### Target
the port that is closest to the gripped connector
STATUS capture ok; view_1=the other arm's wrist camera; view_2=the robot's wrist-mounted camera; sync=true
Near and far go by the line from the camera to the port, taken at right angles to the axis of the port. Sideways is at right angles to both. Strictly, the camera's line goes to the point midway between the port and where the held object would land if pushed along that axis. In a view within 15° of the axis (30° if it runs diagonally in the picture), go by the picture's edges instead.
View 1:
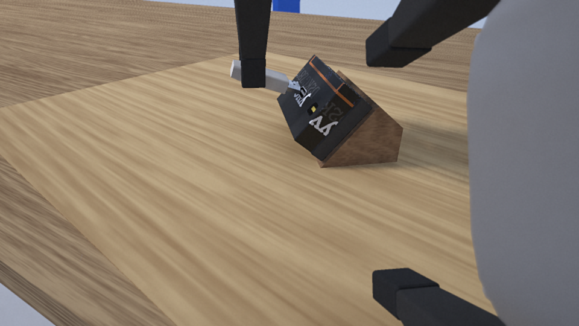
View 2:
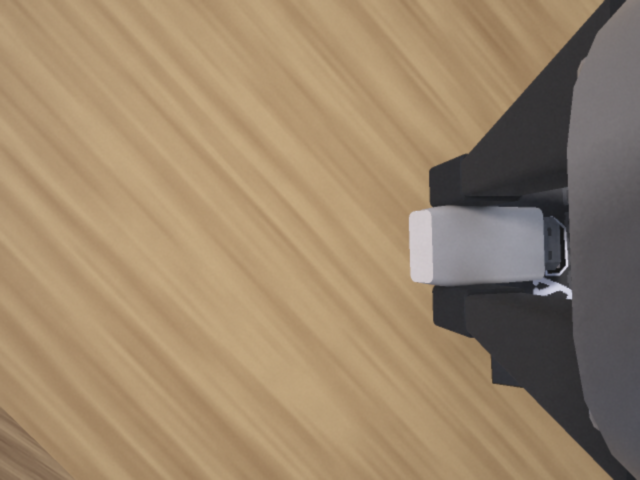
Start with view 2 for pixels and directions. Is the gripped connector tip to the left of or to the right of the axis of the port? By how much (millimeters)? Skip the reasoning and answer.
0.4 mm right

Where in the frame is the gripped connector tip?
x=553, y=243

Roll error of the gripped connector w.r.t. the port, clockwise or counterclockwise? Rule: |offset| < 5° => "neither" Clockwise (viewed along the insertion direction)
neither

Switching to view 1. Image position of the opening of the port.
x=302, y=92

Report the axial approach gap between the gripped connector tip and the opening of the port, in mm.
3.5

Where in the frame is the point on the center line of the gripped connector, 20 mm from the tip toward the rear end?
x=269, y=79

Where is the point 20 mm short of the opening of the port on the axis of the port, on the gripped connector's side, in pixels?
x=279, y=73

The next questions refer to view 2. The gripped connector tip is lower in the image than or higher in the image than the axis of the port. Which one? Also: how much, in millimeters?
1.1 mm higher

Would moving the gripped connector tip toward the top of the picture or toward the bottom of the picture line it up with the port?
down

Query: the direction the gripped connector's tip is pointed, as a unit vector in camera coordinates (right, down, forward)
[0.89, -0.01, 0.46]

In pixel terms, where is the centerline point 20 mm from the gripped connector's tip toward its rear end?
x=499, y=244

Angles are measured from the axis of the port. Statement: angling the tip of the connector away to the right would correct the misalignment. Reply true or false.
false

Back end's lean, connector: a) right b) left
b

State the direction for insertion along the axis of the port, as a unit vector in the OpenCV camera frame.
[0.65, -0.01, 0.76]

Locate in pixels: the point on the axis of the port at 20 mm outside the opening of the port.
x=532, y=248

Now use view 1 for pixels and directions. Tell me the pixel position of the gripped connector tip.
x=298, y=87

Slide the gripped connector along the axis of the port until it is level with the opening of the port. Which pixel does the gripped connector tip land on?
x=302, y=91

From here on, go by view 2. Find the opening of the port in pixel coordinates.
x=555, y=247

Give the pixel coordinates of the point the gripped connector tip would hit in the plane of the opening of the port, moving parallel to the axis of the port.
x=556, y=243
